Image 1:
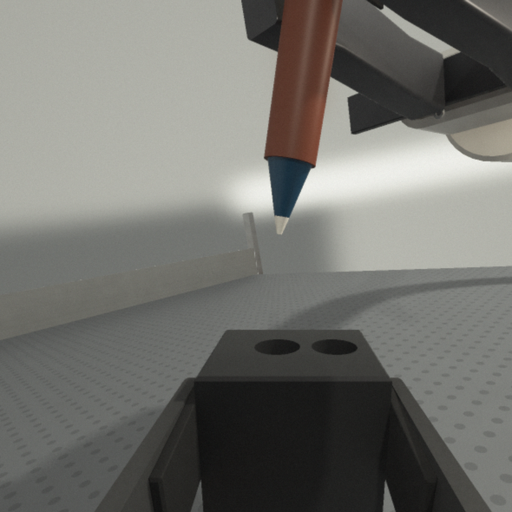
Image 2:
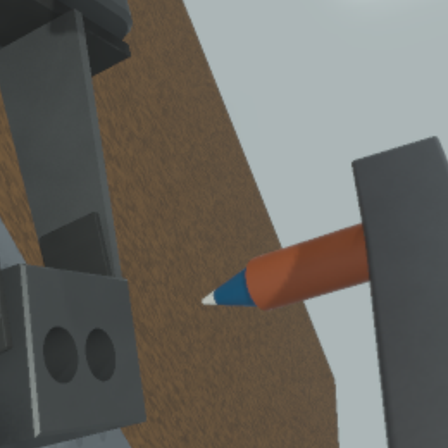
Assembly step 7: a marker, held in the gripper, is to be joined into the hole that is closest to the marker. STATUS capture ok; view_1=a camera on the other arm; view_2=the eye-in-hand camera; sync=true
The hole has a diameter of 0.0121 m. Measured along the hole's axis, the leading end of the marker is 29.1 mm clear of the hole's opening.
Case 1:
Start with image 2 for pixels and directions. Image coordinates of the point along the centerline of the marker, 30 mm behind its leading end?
(318, 266)

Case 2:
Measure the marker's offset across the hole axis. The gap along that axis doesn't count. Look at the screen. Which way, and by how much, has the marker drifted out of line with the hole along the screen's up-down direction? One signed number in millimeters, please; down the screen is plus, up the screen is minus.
-5.0 mm

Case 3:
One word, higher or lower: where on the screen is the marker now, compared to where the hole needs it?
higher

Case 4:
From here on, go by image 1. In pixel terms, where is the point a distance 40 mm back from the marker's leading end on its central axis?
(308, 37)

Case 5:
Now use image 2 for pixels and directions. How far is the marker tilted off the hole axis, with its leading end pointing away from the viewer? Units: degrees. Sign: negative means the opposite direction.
+9

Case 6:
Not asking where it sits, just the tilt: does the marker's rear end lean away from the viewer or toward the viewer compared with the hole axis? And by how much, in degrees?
toward, 9 deg

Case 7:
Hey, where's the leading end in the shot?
(204, 301)

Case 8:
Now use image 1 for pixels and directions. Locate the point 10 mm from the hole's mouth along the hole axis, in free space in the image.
(276, 309)

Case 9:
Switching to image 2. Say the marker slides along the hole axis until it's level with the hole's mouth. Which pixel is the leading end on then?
(96, 333)

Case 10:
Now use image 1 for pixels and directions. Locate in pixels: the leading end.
(279, 234)

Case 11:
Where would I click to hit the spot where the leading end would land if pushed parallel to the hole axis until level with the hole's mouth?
(280, 353)

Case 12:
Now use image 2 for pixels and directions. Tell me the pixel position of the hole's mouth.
(101, 354)

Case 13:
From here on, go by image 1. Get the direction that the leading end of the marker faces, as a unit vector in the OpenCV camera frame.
[-0.16, 0.96, 0.22]

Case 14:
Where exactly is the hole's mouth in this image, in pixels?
(277, 346)

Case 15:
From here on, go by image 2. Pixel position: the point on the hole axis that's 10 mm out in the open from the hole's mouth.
(137, 344)

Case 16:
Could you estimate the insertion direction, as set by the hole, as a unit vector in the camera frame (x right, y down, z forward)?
[-0.89, 0.34, 0.30]

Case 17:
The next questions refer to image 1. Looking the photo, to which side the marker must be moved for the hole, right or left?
Left

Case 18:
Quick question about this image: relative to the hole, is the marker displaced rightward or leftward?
It's displaced rightward.

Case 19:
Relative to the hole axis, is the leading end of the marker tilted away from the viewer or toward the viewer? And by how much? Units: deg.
toward, 1 deg
